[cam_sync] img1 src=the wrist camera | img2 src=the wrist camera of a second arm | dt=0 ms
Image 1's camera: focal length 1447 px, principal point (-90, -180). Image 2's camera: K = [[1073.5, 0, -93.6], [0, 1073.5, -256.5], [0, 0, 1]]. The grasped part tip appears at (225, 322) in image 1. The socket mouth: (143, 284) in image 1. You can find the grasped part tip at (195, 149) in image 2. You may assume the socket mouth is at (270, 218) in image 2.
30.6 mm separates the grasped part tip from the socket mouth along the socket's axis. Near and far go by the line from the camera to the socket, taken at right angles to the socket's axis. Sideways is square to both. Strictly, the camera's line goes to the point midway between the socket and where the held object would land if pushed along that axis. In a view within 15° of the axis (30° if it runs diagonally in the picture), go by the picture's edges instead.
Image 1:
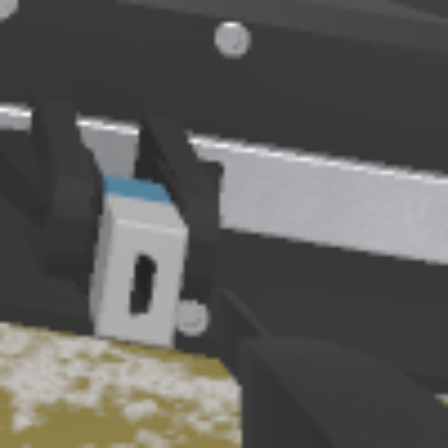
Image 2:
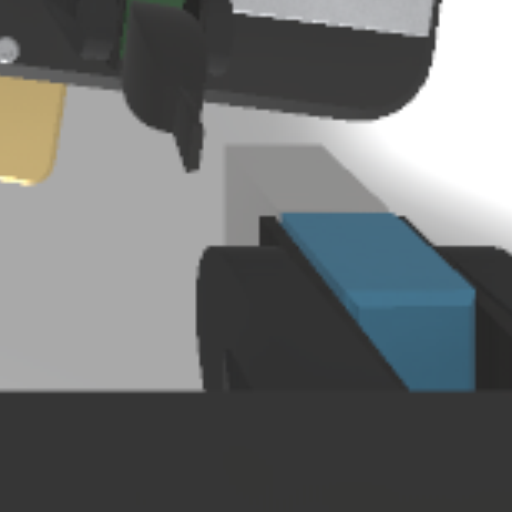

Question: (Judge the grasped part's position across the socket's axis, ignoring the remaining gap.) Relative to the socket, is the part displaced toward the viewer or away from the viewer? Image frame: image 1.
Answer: Toward the viewer
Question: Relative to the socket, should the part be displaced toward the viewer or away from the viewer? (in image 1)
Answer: Away from the viewer
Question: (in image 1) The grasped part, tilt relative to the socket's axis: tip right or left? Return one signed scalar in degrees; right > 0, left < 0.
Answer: -6
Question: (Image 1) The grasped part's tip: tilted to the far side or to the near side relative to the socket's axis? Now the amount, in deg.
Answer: Near side, 5°
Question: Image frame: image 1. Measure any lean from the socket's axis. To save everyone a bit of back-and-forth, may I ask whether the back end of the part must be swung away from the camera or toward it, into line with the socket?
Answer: Toward
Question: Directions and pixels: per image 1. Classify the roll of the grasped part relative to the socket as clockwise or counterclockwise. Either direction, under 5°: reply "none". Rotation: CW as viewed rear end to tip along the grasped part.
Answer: Counterclockwise
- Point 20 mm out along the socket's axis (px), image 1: (167, 347)
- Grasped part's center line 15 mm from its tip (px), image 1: (285, 394)
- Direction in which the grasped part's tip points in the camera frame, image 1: [-0.07, 0.00, 1.00]
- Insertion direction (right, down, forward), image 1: [0.05, 0.04, 1.00]
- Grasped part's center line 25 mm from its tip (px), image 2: (167, 74)
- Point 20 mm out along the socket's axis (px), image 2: (199, 128)
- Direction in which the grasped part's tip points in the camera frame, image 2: [-0.12, 0.02, -0.99]
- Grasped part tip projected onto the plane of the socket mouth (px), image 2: (302, 292)
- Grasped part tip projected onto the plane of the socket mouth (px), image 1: (176, 230)
